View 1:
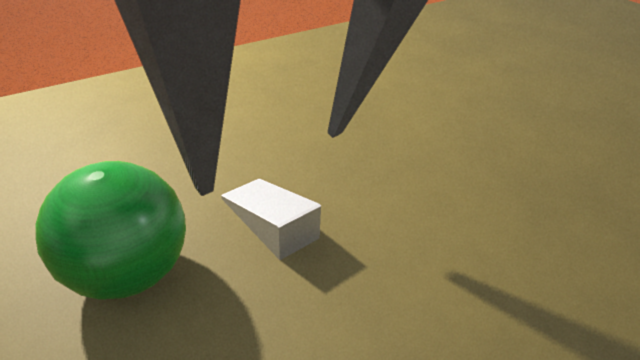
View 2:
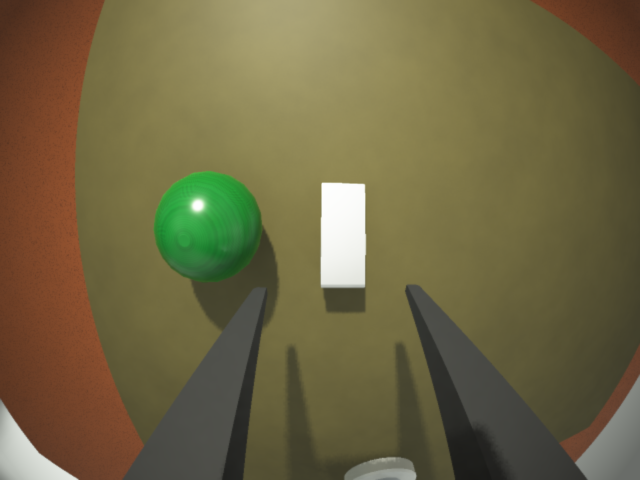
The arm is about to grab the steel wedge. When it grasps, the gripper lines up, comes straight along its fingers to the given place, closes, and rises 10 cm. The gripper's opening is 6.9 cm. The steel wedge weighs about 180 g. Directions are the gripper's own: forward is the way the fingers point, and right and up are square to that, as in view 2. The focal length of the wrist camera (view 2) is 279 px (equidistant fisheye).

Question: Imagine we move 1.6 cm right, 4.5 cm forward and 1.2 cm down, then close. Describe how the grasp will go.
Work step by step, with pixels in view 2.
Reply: Open fingertips: (303, 259) and (407, 257)
Their height above the table: 0.8 cm
Way in: clear.
The fingers overlap it by 1.6 cm from their tips.
Width at the pads: 2.7 cm
Once gripped, the pads press on it about 5° from head-on.
Weight: about 180 g
Center of mass: (342, 245)
The pads can hold that.
Answer: It's held firmly, and lifts cleanly.
